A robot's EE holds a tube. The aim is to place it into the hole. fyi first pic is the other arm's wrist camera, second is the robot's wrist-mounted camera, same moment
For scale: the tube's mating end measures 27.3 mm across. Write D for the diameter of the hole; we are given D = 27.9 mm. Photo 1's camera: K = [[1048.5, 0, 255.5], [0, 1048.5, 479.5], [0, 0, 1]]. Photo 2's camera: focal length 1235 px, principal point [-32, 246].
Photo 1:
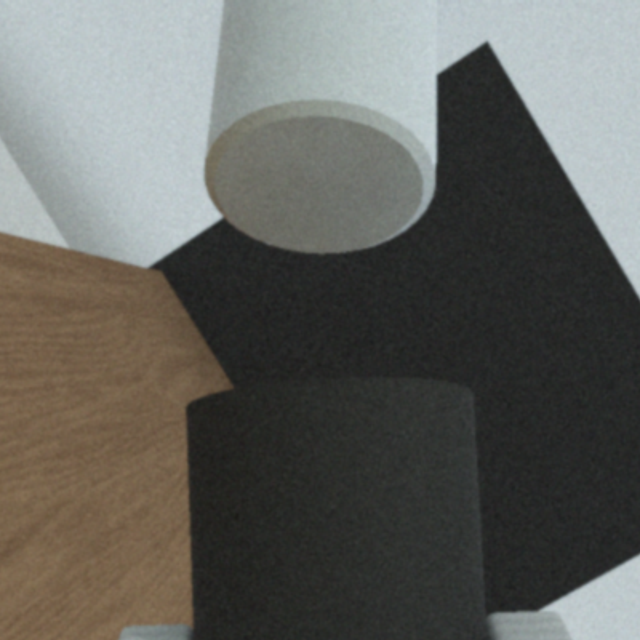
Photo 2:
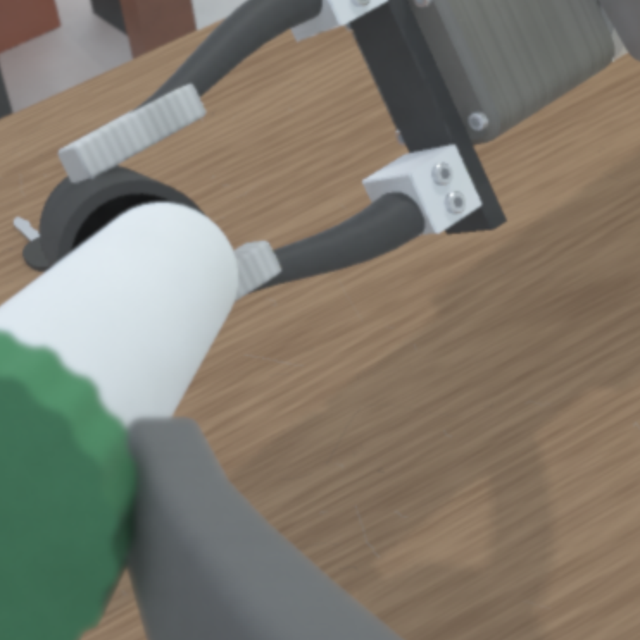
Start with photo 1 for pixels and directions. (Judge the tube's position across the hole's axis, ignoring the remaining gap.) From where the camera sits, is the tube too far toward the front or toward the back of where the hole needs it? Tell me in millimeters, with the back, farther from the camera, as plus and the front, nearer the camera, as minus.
-1.6 mm
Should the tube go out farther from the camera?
Yes
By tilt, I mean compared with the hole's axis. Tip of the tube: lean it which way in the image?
Right
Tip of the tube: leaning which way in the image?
Left
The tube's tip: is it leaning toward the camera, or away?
toward
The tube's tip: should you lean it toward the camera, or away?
away
